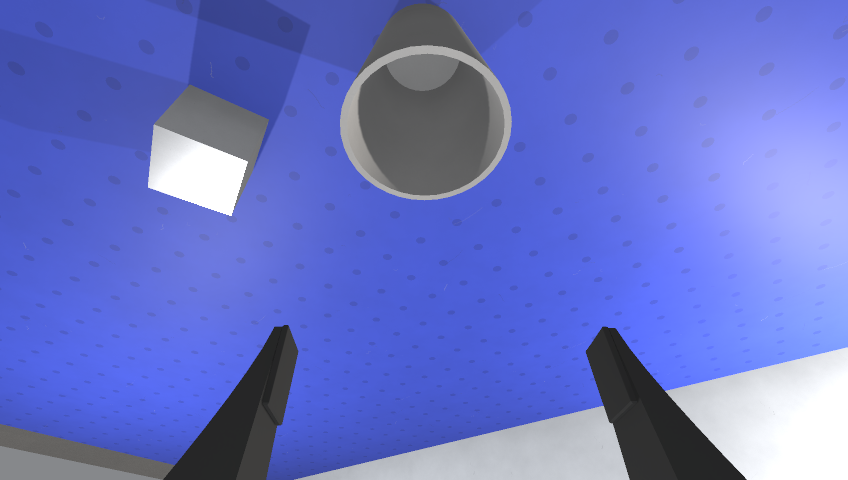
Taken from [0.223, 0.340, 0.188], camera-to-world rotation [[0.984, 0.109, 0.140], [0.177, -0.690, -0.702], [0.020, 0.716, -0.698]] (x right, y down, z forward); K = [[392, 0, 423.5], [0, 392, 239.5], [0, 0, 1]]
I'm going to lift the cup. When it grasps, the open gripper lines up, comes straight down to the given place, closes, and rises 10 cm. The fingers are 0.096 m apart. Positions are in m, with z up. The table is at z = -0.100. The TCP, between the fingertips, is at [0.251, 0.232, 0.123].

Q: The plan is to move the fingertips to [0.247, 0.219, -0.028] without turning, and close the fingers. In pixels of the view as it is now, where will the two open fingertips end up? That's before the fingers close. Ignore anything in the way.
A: [341, 126] and [498, 130]

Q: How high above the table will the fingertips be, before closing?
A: 0.072 m

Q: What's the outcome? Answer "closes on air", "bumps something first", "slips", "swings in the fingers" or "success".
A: success
